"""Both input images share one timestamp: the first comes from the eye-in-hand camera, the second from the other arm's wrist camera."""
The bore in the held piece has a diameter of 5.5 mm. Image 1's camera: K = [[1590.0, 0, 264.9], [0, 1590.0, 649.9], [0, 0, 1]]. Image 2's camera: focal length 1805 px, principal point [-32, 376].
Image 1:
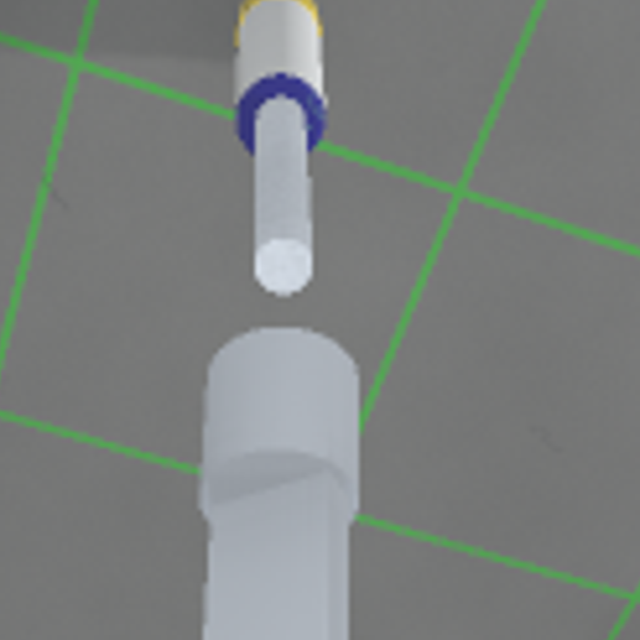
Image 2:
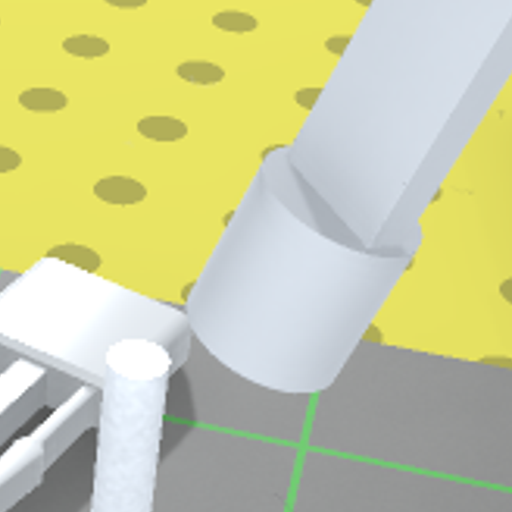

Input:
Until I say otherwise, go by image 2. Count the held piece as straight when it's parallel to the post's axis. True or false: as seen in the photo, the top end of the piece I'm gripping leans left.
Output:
False

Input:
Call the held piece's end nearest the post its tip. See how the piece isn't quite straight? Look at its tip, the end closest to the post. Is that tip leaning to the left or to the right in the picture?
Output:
Left

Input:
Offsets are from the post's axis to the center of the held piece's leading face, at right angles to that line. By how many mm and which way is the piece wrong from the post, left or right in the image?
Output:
9.4 mm right

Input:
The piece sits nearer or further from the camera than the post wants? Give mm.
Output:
Further, 2.1 mm.
